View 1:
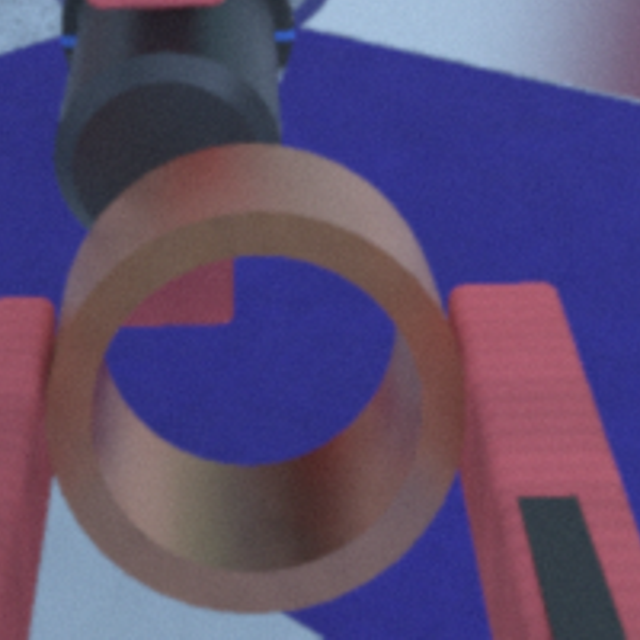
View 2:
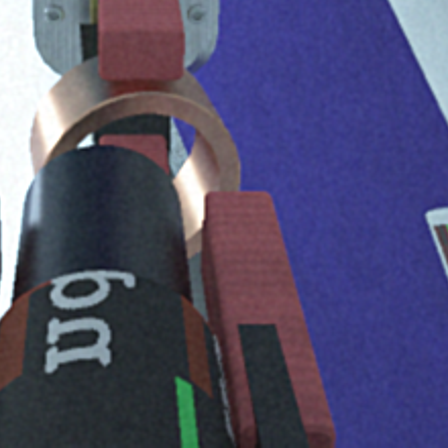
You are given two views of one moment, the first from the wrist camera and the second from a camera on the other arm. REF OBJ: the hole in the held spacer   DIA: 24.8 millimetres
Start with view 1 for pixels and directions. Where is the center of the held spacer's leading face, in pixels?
(249, 324)
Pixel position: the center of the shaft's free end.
(167, 168)
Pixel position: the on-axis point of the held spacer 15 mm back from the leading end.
(257, 412)
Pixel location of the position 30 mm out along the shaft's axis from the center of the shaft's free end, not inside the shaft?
(153, 370)
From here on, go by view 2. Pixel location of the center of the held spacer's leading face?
(141, 187)
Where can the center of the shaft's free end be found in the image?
(101, 206)
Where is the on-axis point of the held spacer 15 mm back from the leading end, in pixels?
(123, 139)
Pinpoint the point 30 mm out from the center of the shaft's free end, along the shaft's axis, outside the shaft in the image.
(101, 99)
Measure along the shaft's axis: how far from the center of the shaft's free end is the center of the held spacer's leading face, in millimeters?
15.8 mm
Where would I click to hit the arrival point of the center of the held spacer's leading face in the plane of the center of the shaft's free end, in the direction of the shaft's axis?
(145, 252)
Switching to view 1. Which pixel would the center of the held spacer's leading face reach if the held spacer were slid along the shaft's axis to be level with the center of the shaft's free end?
(247, 224)
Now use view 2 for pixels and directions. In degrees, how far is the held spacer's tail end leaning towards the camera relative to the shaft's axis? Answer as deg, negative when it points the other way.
-1
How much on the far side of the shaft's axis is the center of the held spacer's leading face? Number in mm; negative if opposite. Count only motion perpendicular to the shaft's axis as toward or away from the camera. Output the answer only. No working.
+7.4
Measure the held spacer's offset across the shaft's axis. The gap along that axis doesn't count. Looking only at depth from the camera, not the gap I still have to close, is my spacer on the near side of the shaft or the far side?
It's on the far side.
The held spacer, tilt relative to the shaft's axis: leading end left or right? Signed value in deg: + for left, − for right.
-10
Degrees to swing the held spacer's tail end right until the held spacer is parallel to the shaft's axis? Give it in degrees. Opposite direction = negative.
+10
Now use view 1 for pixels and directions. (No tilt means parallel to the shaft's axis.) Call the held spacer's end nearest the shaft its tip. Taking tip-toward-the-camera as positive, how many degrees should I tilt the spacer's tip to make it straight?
10 degrees
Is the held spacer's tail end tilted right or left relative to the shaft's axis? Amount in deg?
Right, 1 degree
